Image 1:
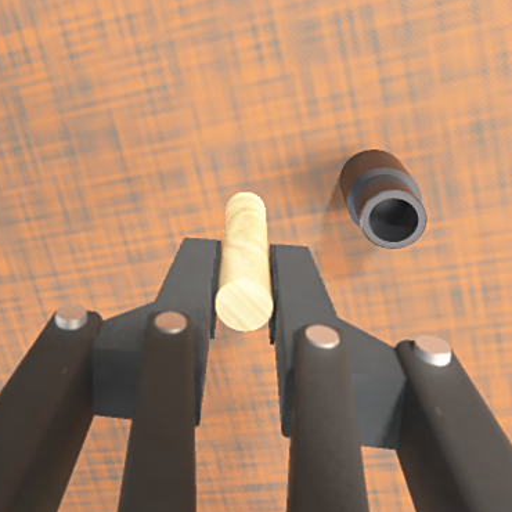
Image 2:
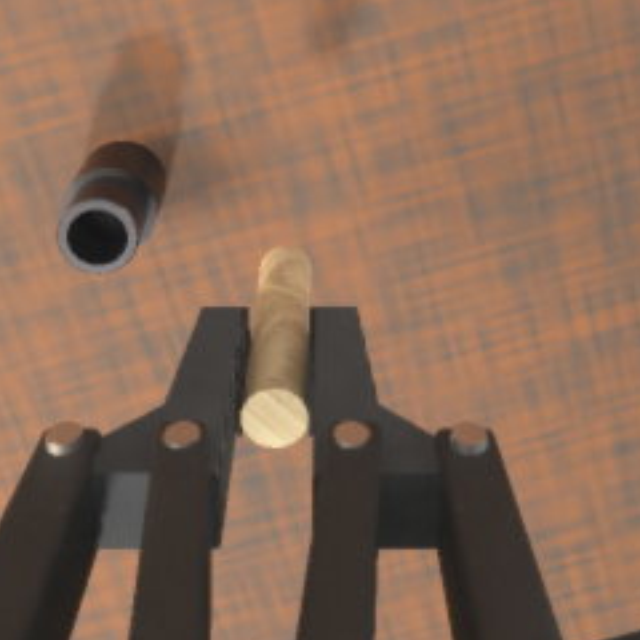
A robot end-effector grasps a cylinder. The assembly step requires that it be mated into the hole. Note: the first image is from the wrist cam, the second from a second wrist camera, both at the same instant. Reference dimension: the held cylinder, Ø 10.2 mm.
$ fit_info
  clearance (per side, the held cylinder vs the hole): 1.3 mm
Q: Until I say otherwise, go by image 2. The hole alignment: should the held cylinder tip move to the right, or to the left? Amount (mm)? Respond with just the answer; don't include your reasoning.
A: left, 39.2 mm
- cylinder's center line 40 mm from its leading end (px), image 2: [276, 391]
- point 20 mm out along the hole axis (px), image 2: [76, 282]
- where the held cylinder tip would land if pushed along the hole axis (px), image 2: [285, 248]
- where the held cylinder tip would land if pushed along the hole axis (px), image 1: [247, 197]
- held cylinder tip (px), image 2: [285, 269]
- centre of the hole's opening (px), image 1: [393, 220]
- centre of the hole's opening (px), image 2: [97, 237]
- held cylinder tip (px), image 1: [245, 210]
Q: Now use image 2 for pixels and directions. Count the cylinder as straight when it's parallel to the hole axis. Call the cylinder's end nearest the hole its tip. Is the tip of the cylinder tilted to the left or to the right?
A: The tip is tilted to the right.
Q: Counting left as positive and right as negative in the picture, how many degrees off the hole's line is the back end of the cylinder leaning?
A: 2.4°
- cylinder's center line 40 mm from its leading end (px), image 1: [244, 286]
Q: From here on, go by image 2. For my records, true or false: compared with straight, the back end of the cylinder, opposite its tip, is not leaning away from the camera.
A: False
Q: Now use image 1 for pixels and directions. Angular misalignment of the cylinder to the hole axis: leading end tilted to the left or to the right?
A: left
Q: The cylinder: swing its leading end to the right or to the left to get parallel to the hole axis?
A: right
